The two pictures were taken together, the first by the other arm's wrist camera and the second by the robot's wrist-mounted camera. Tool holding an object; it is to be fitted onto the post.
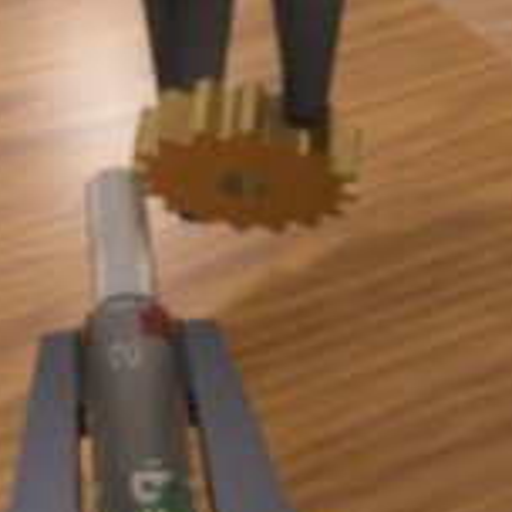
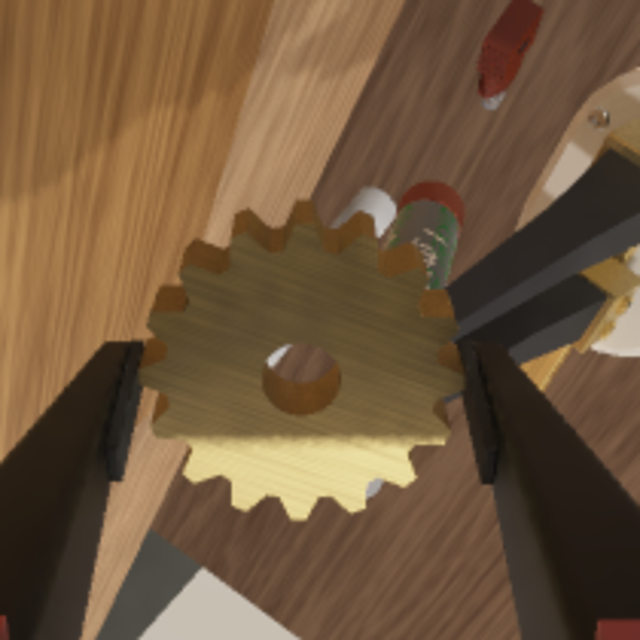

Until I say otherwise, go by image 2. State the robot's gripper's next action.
Swing the object's tail end 10 deg left and 13 deg to the far side, pivoting on its leading end. Move the object 13.0 mm right and 25.2 mm to the far side. Then push it straight on.
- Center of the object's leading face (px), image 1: (242, 186)
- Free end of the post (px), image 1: (114, 178)
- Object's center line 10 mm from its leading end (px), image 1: (247, 139)
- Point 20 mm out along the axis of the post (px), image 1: (105, 89)
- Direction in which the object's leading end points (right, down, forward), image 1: [-0.17, 0.85, -0.49]
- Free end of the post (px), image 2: (348, 481)
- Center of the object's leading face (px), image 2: (301, 348)
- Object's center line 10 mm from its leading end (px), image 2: (301, 379)
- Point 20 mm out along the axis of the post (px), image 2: (321, 570)
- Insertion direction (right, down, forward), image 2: [0.24, -0.56, 0.80]
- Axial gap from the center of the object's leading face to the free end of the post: 6.2 mm
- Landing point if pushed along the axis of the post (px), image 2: (311, 325)
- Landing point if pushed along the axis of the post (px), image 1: (248, 214)
